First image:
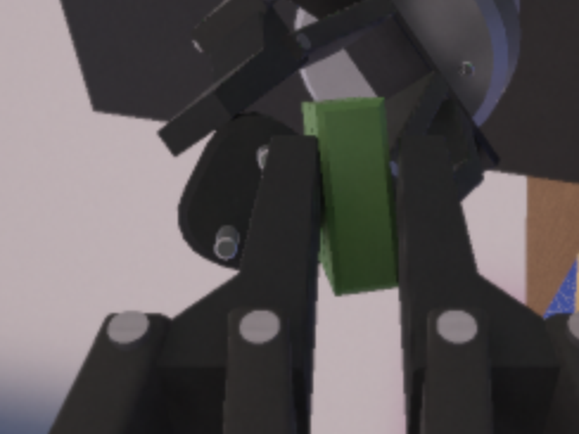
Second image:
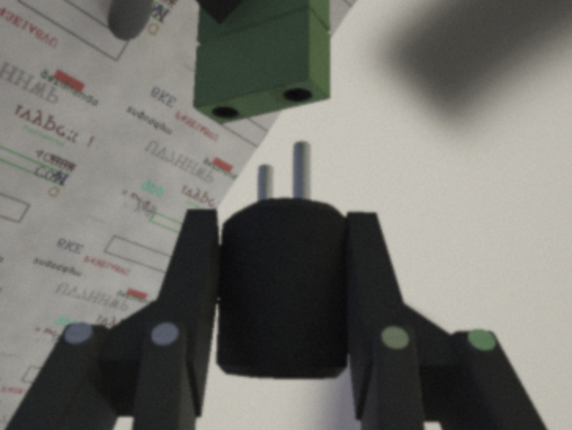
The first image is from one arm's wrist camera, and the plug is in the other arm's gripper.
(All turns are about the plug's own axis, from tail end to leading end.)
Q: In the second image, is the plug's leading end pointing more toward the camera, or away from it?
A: Away
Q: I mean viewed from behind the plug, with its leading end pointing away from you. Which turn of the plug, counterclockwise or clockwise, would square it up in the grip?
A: Counterclockwise
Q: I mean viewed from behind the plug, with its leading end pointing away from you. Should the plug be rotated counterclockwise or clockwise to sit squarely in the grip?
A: Counterclockwise
